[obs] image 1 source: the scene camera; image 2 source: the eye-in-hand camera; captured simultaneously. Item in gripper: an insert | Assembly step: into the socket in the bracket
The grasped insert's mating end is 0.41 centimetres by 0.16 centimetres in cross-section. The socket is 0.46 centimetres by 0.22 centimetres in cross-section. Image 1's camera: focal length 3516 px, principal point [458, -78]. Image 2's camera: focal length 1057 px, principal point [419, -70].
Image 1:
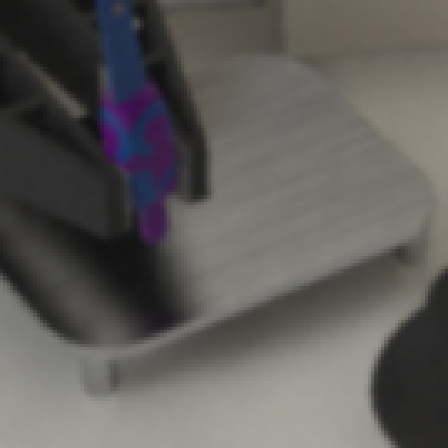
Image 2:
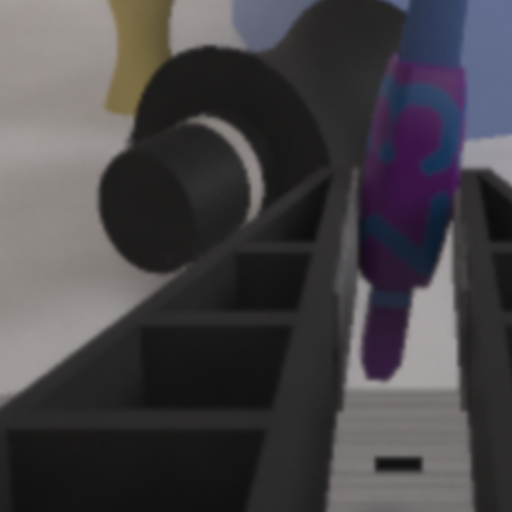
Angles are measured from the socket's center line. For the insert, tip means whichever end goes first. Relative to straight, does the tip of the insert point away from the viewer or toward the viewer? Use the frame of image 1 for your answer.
away

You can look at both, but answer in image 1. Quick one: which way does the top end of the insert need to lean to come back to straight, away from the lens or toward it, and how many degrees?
Away from the lens, 9.6°

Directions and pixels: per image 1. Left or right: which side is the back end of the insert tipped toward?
Left

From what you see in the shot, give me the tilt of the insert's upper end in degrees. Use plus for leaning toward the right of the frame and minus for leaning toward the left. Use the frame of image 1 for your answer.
-5.4°

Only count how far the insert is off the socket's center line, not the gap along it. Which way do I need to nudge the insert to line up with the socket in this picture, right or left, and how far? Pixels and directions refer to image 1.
Left, 2.7 mm

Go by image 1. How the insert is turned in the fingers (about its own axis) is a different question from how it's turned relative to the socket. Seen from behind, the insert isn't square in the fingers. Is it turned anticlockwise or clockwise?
anticlockwise

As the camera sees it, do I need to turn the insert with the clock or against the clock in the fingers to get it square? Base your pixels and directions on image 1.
with

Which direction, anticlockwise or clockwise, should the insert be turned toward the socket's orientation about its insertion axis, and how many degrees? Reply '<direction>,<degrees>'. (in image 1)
clockwise,10.7

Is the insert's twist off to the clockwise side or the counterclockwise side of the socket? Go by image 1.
counterclockwise

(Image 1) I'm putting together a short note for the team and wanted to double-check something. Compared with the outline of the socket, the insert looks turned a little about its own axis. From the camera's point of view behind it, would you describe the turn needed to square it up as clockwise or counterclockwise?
Clockwise
